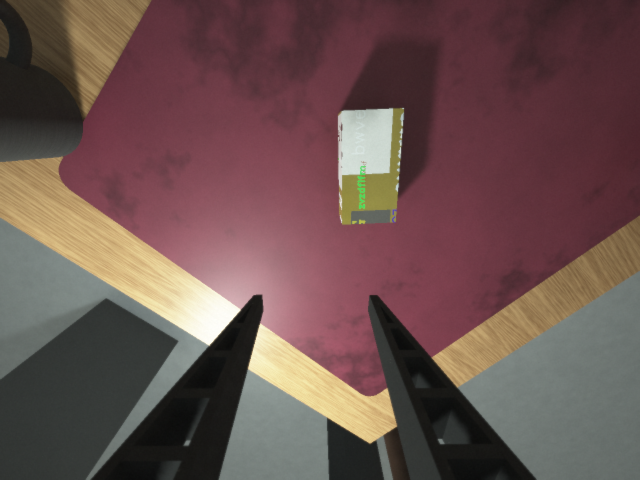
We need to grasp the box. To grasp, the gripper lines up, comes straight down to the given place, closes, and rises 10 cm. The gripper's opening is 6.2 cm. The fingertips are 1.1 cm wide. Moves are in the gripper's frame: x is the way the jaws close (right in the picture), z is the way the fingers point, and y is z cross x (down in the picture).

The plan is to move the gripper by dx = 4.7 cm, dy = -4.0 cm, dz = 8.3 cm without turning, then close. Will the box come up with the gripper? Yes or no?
Yes

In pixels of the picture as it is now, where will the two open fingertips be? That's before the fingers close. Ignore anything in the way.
[335, 202] and [410, 202]

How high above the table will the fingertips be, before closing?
1.6 cm
